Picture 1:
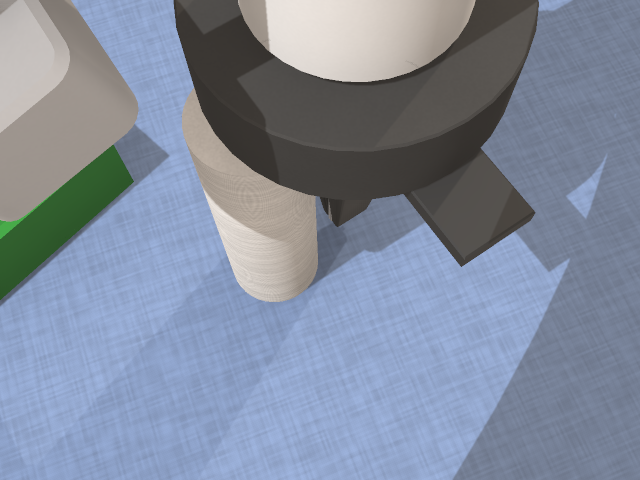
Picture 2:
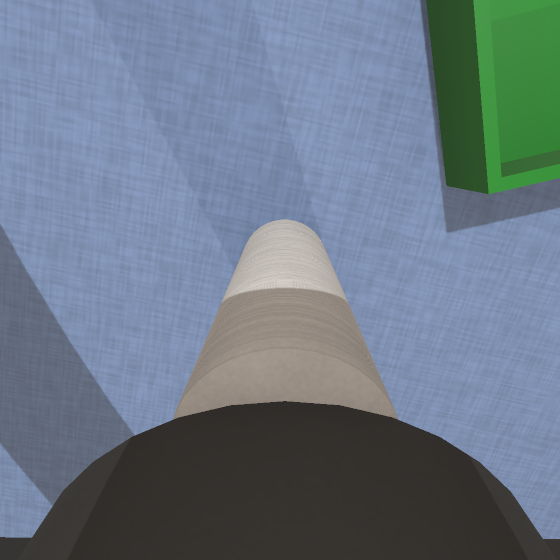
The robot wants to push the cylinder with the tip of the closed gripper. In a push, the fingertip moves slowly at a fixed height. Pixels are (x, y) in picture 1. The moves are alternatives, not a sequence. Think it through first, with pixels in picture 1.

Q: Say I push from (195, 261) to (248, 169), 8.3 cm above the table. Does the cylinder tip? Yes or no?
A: Center of mass: (263, 204)
The push is 8.3 cm up, and the edge of the base is 1.6 cm past the center of mass.
Tipping takes table friction over about 0.2, and most tables have more.
Answer: Yes

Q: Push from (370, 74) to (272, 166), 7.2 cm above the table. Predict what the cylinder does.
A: Center of mass: (263, 204)
The push is 7.2 cm up, and the edge of the base is 1.6 cm past the center of mass.
Tipping takes table friction over about 0.2, and most tables have more.
Answer: It starts to tip over.
